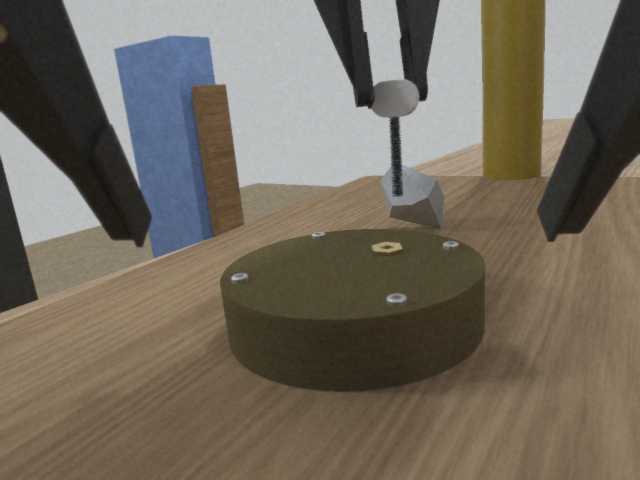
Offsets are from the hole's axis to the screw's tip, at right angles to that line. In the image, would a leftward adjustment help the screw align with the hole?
Yes
